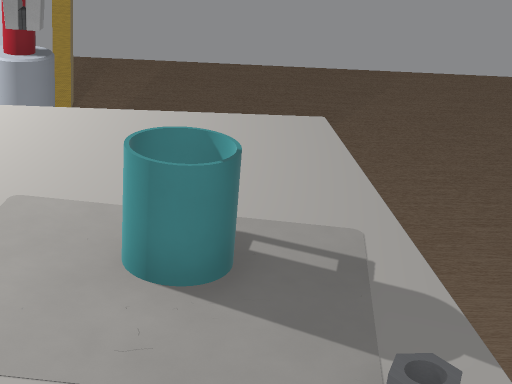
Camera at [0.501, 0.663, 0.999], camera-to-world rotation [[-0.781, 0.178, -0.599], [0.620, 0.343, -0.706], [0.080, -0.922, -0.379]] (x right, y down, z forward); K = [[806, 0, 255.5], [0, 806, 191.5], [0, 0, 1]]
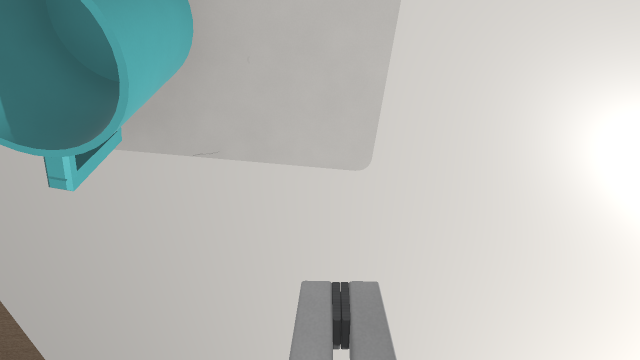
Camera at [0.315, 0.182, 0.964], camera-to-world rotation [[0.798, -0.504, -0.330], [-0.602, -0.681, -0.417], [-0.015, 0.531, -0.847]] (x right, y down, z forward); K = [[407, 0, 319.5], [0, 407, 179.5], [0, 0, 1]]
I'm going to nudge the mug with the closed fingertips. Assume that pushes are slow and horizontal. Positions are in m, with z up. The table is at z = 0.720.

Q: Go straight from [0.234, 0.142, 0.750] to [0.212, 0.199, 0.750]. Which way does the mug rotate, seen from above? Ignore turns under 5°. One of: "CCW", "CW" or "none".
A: CCW
